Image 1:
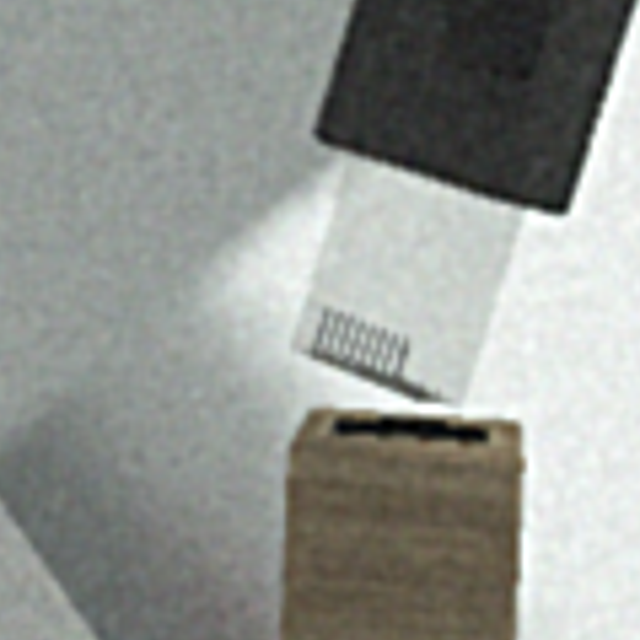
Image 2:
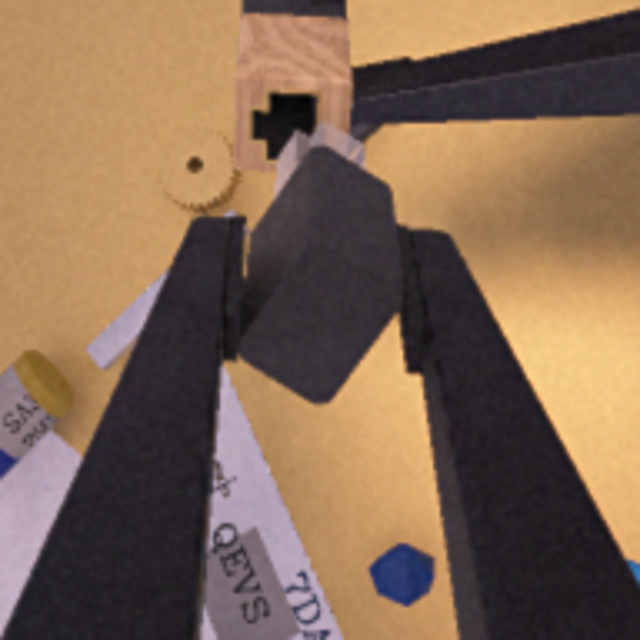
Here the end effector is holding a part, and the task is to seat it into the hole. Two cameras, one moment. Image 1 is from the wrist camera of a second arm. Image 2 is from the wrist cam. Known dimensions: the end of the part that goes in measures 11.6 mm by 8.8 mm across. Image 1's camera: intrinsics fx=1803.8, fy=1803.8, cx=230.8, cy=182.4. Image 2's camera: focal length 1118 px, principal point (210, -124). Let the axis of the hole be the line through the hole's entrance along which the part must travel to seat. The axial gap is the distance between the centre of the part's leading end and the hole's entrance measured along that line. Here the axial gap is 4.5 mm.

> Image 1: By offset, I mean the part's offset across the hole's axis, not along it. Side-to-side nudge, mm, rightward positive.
2.7 mm
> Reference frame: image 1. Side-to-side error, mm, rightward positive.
-2.7 mm
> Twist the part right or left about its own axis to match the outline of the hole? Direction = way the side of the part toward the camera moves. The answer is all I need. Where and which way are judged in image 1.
right
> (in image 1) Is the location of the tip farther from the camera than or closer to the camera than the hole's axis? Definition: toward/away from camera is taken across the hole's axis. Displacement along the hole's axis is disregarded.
closer
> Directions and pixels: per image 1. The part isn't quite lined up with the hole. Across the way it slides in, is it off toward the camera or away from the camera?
toward
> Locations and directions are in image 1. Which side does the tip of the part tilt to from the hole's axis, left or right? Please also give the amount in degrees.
15.0° left
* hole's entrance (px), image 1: (410, 430)
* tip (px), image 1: (375, 378)
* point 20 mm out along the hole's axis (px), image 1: (422, 164)
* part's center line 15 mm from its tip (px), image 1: (438, 180)
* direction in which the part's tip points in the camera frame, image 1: [-0.30, 0.95, 0.06]
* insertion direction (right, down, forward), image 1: [-0.04, 1.00, 0.06]
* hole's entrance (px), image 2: (291, 127)
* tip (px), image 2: (321, 164)
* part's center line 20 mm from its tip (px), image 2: (320, 234)
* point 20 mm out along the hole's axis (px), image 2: (290, 227)
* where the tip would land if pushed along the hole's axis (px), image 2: (320, 143)
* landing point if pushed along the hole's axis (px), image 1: (372, 439)
